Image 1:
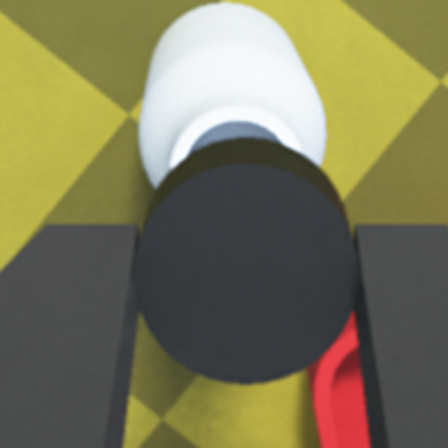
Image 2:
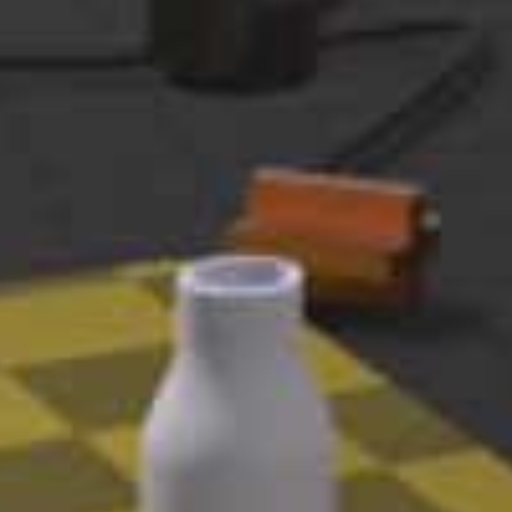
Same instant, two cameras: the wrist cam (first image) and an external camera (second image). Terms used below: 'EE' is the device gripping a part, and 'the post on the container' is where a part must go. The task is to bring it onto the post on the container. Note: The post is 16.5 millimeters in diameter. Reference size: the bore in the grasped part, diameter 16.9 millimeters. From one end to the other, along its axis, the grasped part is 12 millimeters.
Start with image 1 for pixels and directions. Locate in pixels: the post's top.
(237, 174)

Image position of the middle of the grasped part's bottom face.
(246, 237)

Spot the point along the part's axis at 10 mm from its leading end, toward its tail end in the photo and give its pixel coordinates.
(246, 267)

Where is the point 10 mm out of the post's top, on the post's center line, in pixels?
(240, 194)

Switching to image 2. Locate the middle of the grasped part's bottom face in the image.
(241, 73)

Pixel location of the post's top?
(240, 274)

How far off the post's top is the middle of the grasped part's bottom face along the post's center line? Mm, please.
28.2 mm

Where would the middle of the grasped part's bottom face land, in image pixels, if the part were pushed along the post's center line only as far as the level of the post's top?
(239, 274)

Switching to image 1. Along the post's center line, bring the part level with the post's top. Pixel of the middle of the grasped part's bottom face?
(237, 173)

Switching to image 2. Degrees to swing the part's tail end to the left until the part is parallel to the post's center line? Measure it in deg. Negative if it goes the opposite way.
-0.8

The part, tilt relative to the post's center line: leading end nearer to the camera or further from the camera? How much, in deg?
2.0° further

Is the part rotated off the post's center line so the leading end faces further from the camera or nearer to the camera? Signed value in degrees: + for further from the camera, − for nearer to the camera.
2.0
